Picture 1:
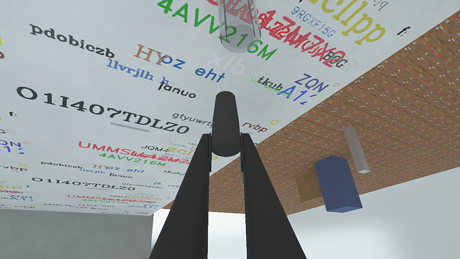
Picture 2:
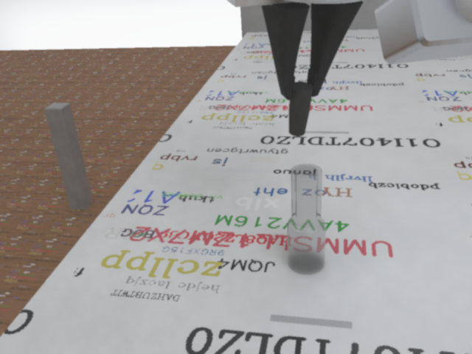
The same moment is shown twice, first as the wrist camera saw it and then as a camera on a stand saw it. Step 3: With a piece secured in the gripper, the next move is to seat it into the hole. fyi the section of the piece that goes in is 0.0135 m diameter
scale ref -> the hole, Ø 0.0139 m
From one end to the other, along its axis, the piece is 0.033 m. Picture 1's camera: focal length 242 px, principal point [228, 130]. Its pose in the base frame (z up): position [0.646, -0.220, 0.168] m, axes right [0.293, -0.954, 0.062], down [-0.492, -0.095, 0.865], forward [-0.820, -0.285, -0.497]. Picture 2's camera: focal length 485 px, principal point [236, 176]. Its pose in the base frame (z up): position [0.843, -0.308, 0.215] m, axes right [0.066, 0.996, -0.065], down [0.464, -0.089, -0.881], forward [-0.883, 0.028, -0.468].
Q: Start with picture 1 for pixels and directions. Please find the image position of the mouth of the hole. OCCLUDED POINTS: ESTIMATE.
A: [240, 37]

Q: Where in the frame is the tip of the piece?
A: [225, 98]

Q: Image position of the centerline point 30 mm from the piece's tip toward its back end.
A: [225, 142]

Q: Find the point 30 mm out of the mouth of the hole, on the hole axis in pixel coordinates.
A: [246, 86]

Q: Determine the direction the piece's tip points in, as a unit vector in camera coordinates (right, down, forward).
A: [-0.02, -0.79, 0.61]

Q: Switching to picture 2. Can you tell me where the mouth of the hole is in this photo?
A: [306, 170]

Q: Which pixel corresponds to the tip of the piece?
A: [296, 132]

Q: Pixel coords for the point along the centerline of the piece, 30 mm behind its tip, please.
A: [301, 91]

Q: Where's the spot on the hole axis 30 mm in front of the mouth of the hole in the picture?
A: [306, 126]

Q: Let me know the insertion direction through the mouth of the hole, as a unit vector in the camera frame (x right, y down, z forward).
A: [0.07, 0.88, 0.47]

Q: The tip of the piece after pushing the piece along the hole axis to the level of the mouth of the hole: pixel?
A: [296, 150]

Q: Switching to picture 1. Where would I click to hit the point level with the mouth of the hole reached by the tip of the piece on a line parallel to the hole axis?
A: [224, 79]

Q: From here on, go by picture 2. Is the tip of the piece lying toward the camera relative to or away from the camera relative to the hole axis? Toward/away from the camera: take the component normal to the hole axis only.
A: Away

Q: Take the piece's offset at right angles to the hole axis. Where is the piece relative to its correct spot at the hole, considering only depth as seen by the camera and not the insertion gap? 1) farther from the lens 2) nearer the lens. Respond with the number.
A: 1

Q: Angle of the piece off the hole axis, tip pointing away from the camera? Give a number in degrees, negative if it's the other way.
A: 6

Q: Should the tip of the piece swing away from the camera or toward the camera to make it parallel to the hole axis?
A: Toward

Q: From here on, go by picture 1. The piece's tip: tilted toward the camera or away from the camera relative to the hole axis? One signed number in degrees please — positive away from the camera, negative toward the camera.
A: 8

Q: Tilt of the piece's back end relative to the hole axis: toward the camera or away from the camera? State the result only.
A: Toward
